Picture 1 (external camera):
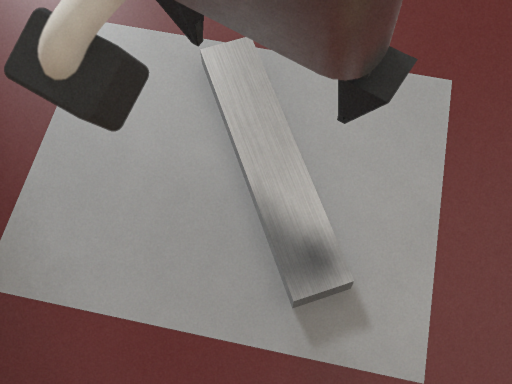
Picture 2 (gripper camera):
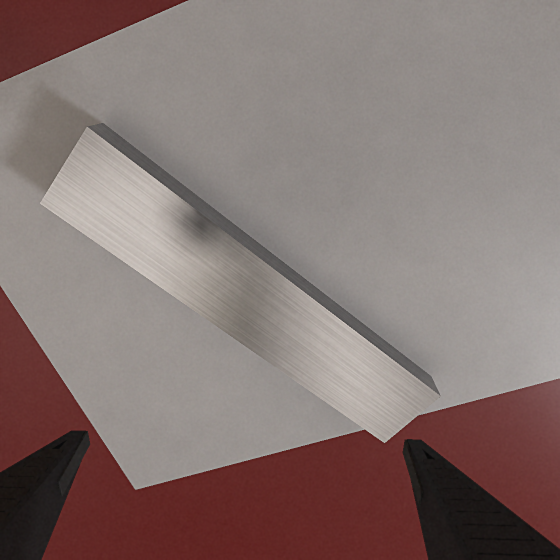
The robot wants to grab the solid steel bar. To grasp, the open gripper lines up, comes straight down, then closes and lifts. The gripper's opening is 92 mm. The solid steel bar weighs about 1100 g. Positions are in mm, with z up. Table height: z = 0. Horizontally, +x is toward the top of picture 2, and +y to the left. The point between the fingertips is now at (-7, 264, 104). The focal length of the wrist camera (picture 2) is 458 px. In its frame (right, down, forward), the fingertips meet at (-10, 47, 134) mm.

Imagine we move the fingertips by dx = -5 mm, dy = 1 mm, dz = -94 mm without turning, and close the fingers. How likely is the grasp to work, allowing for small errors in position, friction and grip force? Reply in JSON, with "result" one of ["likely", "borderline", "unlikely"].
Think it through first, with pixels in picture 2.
Open fingertips: (165, 307) and (355, 312)
Their height above the table: 11 mm
Way in: clear.
The fingers overlap it by 6 mm from their tips.
They meet a corner or a slope.
That's too steep for friction to hold.
Answer: {"result": "unlikely"}
